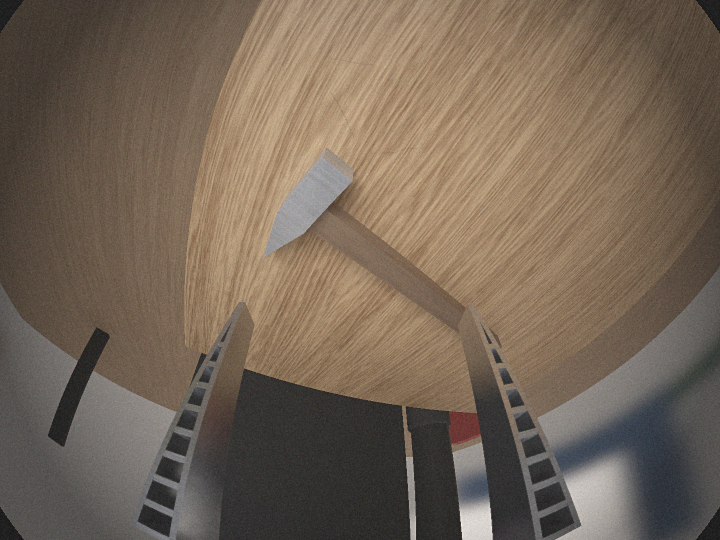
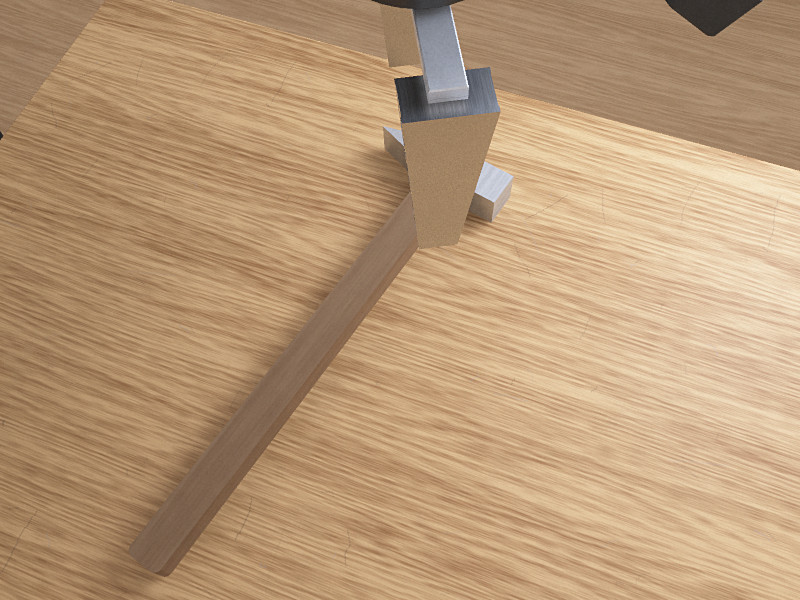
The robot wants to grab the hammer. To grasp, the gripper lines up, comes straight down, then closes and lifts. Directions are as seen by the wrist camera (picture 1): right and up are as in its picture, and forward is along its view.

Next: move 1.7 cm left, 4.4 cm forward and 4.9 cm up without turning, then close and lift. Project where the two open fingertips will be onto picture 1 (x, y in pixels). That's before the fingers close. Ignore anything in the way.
[253, 228] and [412, 227]

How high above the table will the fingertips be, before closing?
1.5 cm

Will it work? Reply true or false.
true
